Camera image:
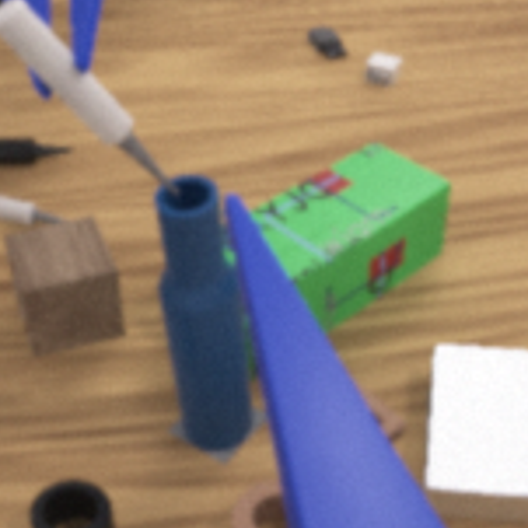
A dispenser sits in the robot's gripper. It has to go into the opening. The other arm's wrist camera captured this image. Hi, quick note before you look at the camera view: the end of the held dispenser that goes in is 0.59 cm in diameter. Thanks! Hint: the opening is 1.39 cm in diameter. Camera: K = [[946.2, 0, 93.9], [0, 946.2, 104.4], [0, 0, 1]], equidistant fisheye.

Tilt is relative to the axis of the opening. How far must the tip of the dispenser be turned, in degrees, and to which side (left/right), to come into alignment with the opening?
28 degrees, left
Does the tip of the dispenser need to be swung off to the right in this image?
No.
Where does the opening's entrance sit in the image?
(186,195)
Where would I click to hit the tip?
(176,193)
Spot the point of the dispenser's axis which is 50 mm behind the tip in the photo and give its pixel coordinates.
(62,73)
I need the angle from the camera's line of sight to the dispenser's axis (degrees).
57 degrees
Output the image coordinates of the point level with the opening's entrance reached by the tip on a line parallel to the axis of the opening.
(177,200)
